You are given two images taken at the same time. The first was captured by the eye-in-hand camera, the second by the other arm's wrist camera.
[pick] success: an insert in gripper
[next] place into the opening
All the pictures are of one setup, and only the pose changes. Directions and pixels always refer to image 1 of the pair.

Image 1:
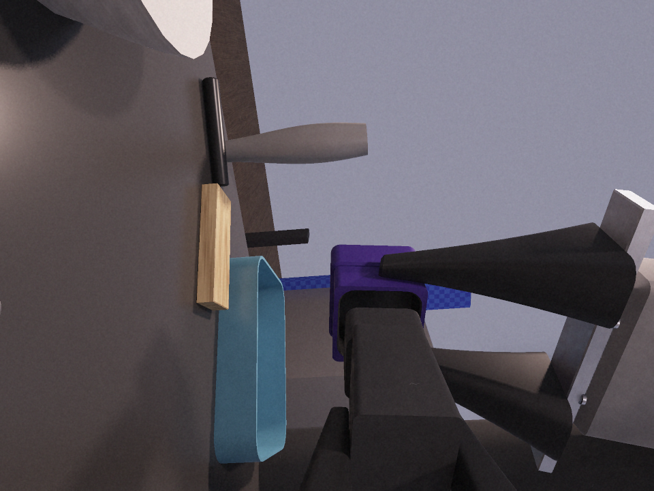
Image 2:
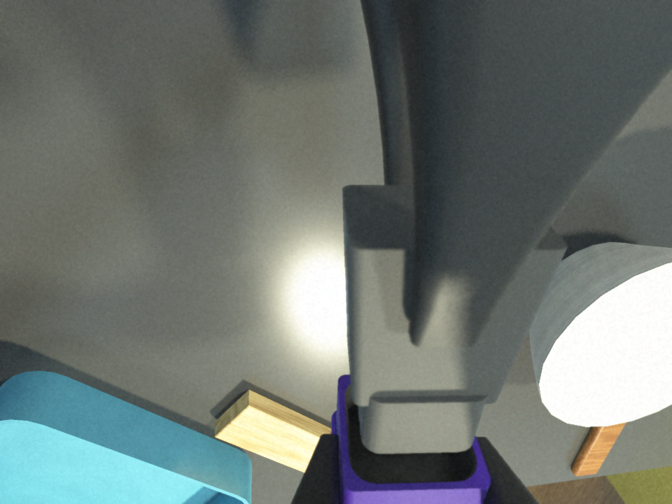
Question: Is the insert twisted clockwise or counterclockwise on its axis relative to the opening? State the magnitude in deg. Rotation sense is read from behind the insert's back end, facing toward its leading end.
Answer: 0 degrees

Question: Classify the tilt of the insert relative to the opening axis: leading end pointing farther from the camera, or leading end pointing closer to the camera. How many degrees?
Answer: 0 degrees

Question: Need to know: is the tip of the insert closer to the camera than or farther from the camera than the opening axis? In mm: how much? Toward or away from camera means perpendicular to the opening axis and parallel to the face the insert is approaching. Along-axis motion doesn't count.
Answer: 0 mm

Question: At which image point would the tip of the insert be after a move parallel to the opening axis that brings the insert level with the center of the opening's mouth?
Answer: [378, 326]

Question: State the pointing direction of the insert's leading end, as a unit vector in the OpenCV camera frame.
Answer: [0.02, -0.41, 0.91]

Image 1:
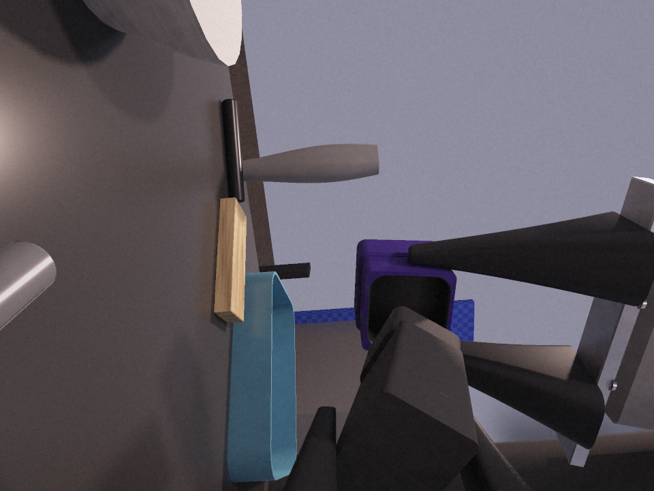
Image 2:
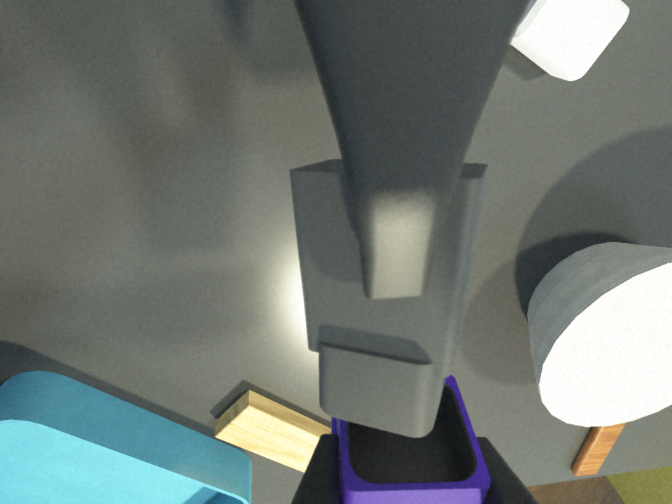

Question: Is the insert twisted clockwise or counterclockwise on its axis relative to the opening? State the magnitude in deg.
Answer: Clockwise, 24 degrees

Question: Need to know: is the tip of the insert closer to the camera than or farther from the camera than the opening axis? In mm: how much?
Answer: Farther, 6 mm

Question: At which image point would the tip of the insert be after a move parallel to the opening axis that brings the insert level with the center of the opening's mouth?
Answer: [407, 328]

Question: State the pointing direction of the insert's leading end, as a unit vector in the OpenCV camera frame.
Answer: [0.27, -0.33, 0.91]

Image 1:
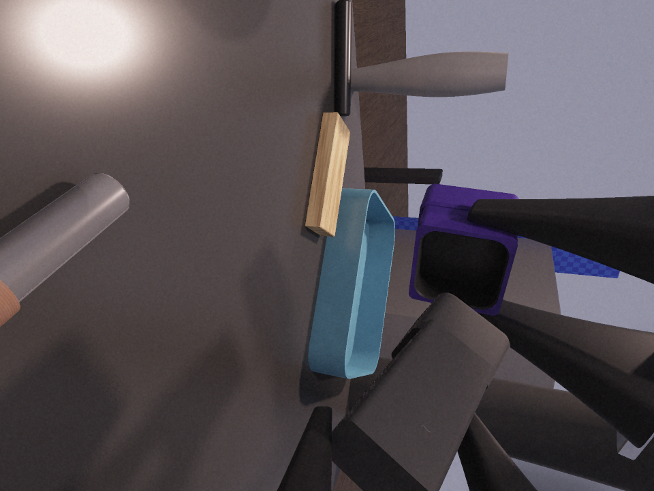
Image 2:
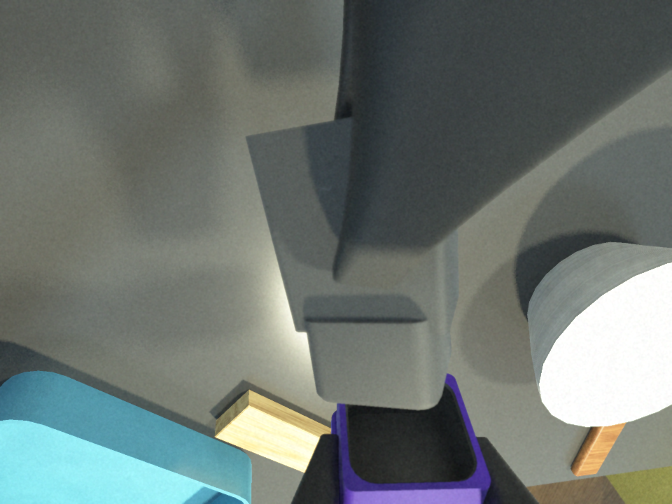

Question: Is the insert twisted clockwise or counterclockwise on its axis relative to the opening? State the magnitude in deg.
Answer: Clockwise, 22 degrees

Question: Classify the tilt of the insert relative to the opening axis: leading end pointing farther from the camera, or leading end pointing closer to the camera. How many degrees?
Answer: Closer, 8 degrees

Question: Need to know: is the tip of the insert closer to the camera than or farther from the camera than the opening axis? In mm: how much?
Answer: Farther, 8 mm

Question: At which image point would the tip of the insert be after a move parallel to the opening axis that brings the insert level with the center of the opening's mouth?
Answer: [466, 289]

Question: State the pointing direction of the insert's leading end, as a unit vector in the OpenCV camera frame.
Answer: [0.62, -0.55, 0.56]
